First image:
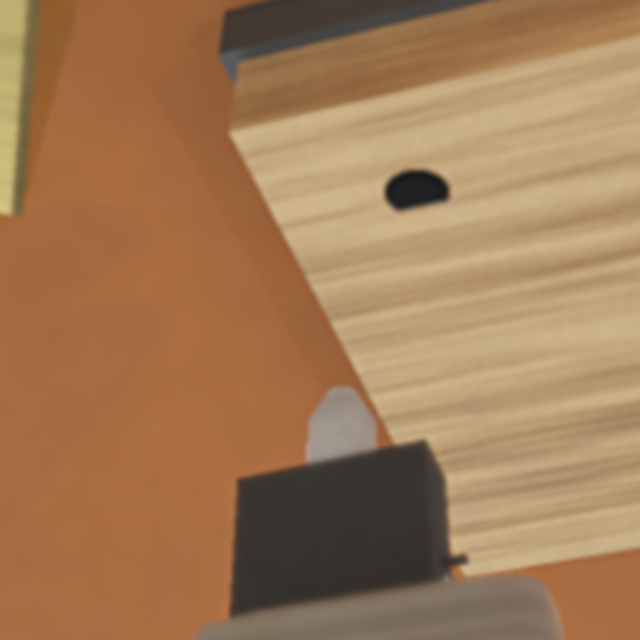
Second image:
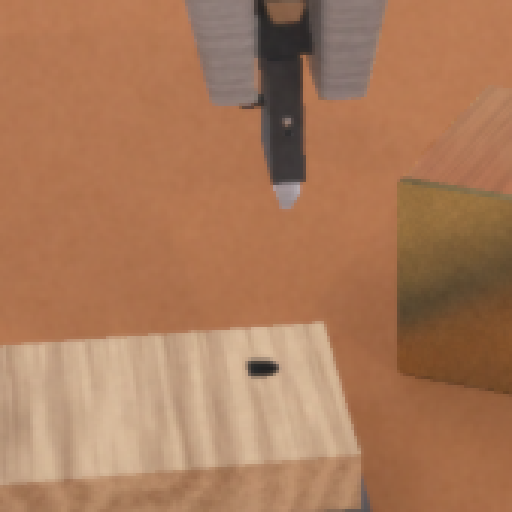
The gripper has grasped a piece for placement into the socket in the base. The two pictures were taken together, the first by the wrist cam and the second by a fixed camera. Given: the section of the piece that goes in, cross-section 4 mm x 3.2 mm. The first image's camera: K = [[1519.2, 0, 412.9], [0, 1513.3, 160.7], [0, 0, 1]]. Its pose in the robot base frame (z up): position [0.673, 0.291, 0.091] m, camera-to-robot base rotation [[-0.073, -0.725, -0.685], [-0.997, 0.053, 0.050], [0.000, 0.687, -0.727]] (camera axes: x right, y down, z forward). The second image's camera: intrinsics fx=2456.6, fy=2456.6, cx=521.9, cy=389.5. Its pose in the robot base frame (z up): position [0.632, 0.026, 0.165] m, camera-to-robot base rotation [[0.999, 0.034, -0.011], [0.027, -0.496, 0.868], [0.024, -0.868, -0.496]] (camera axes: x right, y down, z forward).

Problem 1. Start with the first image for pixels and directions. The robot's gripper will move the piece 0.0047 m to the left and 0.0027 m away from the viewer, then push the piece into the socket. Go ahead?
No. That move goes the wrong way. Swing the piece's rear end 2° to the left, pivoting on its tip. Shift the piece 0.0047 m to the right and 0.0027 m away from the viewer. Then slide it straight in.
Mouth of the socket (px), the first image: (417,192)
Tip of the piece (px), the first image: (342,395)
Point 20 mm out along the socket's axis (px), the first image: (417,415)
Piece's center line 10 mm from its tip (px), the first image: (342,537)
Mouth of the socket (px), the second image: (260,367)
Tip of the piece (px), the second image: (284,206)
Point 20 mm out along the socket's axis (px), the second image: (255,225)
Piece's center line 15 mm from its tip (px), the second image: (280,95)
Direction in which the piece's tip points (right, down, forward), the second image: [-0.02, 0.85, 0.53]
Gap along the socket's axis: 0.0206 m
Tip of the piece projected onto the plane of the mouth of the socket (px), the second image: (288,351)
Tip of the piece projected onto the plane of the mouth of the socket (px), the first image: (351,164)
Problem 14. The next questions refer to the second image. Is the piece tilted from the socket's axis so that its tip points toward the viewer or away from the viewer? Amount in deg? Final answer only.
2° away
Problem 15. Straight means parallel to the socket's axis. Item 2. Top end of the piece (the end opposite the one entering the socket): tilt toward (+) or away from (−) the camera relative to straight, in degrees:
2°
